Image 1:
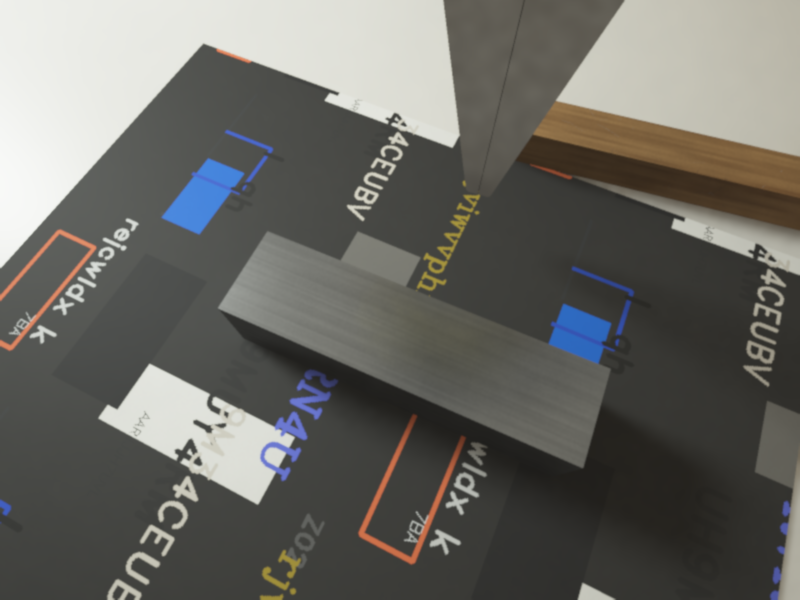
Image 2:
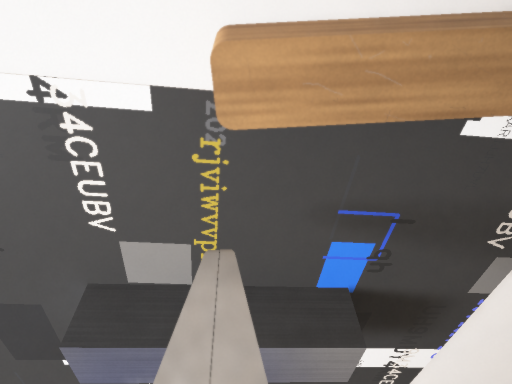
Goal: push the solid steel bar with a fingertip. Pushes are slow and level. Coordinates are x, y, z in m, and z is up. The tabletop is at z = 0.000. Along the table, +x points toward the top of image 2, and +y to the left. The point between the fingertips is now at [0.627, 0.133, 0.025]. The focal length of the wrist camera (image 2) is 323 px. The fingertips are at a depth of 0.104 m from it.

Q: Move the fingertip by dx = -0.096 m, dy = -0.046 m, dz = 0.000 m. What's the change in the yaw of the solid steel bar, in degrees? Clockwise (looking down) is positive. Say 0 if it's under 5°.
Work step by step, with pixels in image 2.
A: The push goes from [220, 253] to [323, 378].
In image 2, it goes mostly down.
The center of mass is at [220, 333]. Projected to the push's height, it's at [218, 354].
The push's line passes right of the center of mass.
Pushing down, right of the center of mass, turns it clockwise.
Answer: 30
